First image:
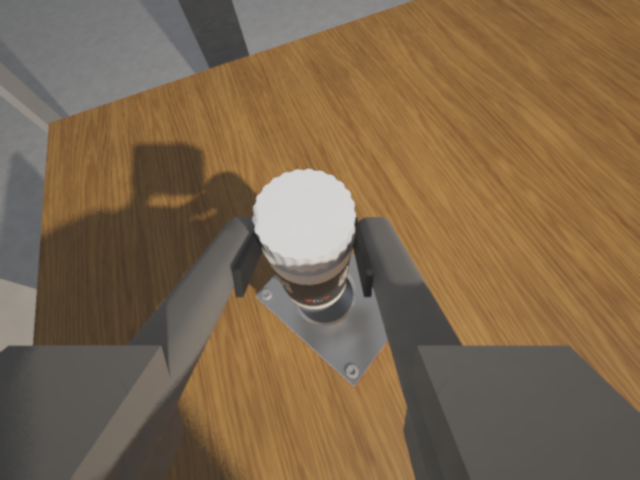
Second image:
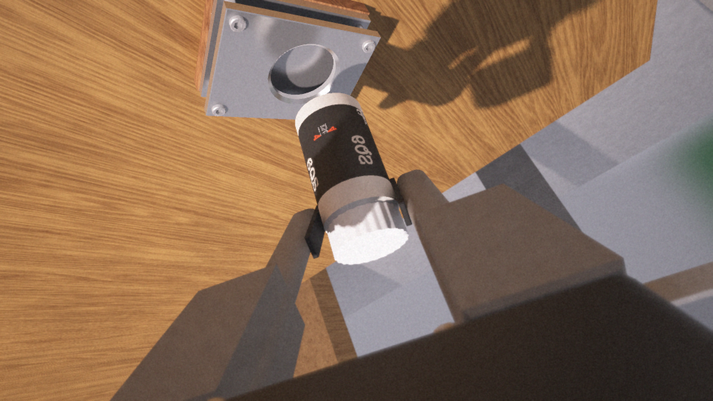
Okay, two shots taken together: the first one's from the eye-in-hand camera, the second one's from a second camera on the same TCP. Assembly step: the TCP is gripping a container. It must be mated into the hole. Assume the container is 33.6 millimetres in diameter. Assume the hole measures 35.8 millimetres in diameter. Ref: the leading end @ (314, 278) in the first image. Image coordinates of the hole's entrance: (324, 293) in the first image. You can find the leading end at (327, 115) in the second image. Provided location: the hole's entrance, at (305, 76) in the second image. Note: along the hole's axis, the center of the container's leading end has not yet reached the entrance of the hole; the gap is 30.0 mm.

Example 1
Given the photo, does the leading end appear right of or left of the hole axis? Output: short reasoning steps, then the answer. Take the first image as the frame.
Leading end at (314, 278), hole at (324, 293)
Gap along the axis ≈ 30.0 mm
Pushed straight in, it lands at (320, 293)
Its miss has a component of 3.8 px left
Scale that way ≈ 1.6 px/mm
Offset = 3.8 / 1.6 = 2.4 mm
Answer: Left

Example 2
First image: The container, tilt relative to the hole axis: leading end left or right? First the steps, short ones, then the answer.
Leading end at (314, 278)
50 mm back along its center line: (308, 241)
If it were straight, that would be at (299, 237)
The difference has a component of 7.5 px right
At about 2.61 px/mm, that's 7.5 / 2.61 = 2.9 mm
Its tail end leans asin(2.9 / 50) = 3° that way, so its leading end points left
Answer: Left

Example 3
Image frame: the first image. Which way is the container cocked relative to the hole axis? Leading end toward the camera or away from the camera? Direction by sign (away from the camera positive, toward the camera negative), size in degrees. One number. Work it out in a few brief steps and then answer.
Leading end at (314, 278)
50 mm back along its center line: (308, 241)
If it were straight, that would be at (299, 237)
The difference has a component of 6.4 px toward the camera
At about 2.32 px/mm, that's 6.4 / 2.32 = 2.8 mm
Its tail end leans asin(2.8 / 50) = 3° that way, so its leading end points away from the camera
Answer: 3

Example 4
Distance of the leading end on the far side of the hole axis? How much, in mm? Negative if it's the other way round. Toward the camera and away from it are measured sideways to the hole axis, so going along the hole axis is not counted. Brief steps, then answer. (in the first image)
The first image: leading end at (314, 278), hole at (324, 293)
The second image: leading end at (327, 115), hole at (305, 76)
Let g be the gap along the axis, d the offset away from the first image's camera, and s the offset to the right in the first image
s ≈ -2.4 mm
In the first image it looks 9.1 mm out along the axis: 0.28 g + 0.96 d + 0.02 s = 9.1
In the second image it looks 21.1 mm out along the axis: 0.7 g + 0.66 d + 0.27 s = 21.1
Solving: g = 30.5 mm, d = 0.6 mm
Answer: 0.6
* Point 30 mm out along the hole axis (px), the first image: (319, 278)
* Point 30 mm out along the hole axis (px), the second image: (323, 117)
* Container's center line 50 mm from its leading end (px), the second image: (355, 199)
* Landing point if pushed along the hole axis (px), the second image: (309, 74)

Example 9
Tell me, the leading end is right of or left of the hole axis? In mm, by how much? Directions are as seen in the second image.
Right, 2.6 mm

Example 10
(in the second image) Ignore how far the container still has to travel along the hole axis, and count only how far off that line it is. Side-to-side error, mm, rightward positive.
2.6 mm
